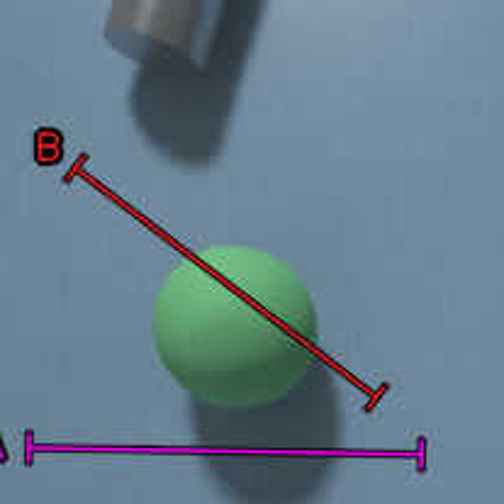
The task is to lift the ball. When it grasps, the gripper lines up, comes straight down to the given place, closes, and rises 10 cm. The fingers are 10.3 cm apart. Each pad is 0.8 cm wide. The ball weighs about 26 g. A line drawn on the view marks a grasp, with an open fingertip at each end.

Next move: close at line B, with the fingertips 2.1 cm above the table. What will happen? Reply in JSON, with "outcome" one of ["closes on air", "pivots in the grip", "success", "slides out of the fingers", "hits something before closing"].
{"outcome": "success"}
